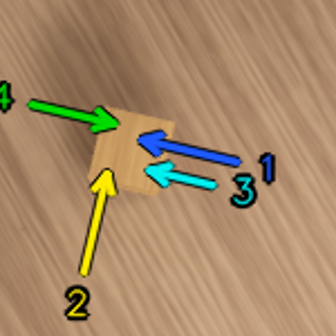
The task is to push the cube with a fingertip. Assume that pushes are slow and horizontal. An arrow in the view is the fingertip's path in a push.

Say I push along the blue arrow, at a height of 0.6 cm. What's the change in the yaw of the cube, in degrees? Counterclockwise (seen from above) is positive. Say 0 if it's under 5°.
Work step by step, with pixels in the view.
The push goes from (237, 162) to (142, 139).
In the view, it goes mostly left.
The center of mass is at (130, 153).
The push's line passes above the center of mass.
Pushing left, above the center of mass, turns it counterclockwise.
Answer: 33
